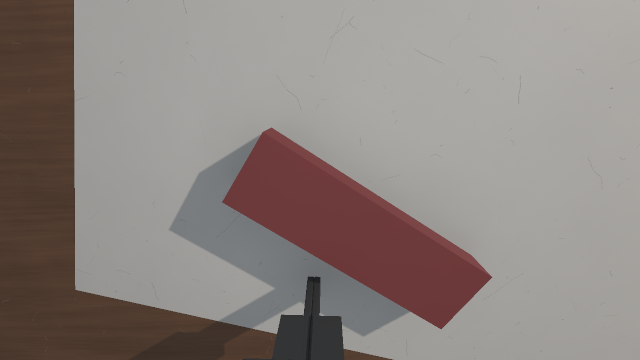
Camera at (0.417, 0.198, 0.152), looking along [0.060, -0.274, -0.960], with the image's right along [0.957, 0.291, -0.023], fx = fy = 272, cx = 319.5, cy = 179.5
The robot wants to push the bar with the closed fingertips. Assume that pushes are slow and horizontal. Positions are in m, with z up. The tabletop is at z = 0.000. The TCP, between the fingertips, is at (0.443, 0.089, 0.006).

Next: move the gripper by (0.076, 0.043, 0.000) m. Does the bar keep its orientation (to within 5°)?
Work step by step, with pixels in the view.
The push goes from (314, 286) to (456, 261).
In the view, it goes mostly right.
The center of mass is at (358, 231). Projected to the push's height, it's at (357, 227).
The push's line passes below the center of mass.
Pushing right, below the center of mass, turns it counterclockwise.
Answer: No

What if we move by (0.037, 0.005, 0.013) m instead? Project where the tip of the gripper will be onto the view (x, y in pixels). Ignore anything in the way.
(376, 310)

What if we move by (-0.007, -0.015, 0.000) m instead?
(297, 302)
